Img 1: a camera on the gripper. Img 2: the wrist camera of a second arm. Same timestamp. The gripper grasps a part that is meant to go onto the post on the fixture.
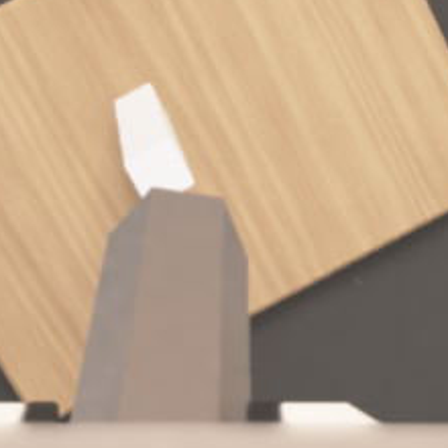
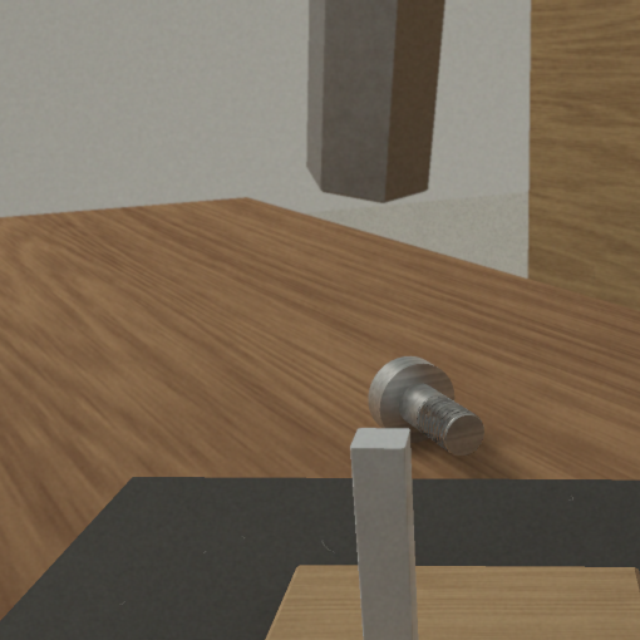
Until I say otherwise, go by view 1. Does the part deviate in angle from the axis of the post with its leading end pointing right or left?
Right
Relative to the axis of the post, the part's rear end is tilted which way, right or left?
Left
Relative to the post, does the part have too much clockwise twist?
Yes.
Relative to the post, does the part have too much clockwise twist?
Yes.
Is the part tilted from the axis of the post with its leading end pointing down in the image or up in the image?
Up
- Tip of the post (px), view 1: (159, 173)
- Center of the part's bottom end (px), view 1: (178, 244)
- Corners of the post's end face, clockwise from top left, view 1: (122, 162), (170, 137), (195, 183), (148, 208)
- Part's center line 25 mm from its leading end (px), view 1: (163, 407)
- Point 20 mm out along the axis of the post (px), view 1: (171, 217)
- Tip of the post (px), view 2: (380, 438)
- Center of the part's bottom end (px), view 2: (367, 180)
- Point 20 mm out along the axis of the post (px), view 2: (371, 269)
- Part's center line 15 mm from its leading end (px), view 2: (375, 30)
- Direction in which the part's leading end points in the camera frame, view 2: [-0.14, 0.81, 0.57]
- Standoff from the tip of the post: 30 mm
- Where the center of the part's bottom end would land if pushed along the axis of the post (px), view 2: (380, 438)
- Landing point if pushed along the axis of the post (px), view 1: (158, 173)
